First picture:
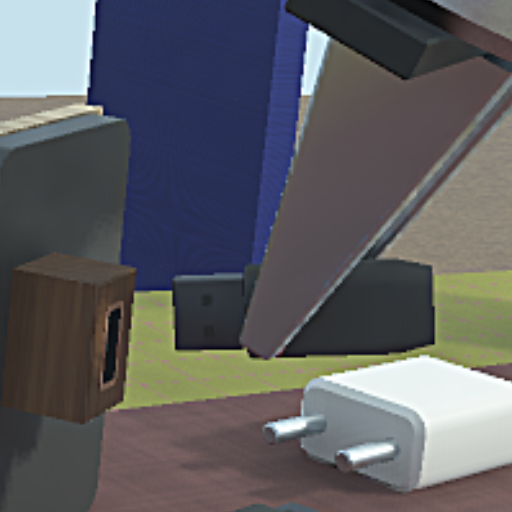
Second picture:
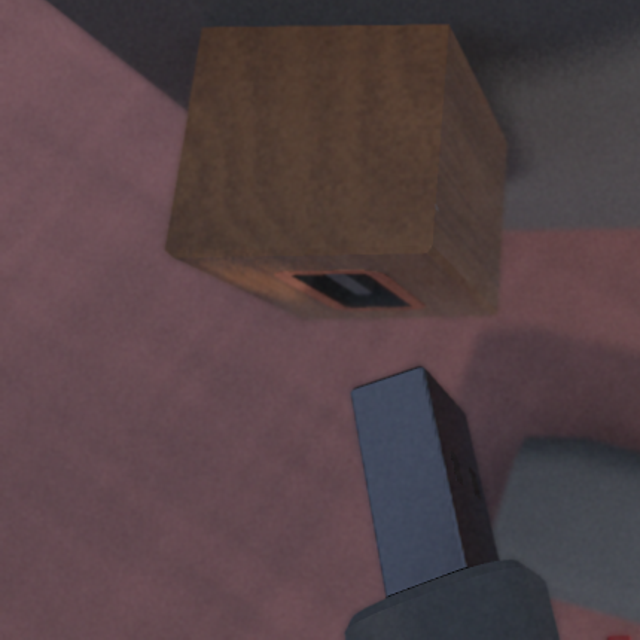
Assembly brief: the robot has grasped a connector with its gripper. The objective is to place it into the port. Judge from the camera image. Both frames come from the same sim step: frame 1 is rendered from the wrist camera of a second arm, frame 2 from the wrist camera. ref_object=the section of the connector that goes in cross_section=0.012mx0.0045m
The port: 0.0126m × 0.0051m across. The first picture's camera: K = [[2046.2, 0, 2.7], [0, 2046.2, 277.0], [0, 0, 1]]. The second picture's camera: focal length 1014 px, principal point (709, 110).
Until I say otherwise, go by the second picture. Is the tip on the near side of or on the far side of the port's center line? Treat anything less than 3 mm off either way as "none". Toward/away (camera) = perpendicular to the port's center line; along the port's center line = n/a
Near side
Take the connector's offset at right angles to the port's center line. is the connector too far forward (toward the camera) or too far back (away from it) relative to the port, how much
too far forward, 7.3 mm
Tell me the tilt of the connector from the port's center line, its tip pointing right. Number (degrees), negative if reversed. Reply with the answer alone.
-15
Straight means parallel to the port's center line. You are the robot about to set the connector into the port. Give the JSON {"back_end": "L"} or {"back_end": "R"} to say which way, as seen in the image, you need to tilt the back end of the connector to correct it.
{"back_end": "L"}
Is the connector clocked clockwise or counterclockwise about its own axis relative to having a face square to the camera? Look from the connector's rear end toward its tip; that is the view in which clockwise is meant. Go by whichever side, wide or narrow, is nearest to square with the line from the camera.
Counterclockwise
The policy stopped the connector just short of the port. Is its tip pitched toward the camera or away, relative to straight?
Its tip is pitched away from the camera.
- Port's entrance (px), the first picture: (111, 345)
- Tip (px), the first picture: (174, 313)
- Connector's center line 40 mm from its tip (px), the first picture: (418, 305)
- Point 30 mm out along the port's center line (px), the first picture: (282, 380)
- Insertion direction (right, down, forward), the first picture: [-0.89, -0.17, 0.42]
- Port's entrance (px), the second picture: (356, 291)
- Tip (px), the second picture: (412, 400)
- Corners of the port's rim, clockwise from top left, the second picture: (288, 274), (366, 272), (414, 306), (347, 308)
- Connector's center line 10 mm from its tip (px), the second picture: (444, 560)
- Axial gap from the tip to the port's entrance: 8.2 mm
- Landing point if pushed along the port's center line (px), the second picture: (422, 273)
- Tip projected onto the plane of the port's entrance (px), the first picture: (129, 304)
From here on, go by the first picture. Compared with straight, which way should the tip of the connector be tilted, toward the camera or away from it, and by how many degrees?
Away from the camera, 15°
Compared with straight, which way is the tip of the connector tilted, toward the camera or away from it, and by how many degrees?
Toward the camera, 15°
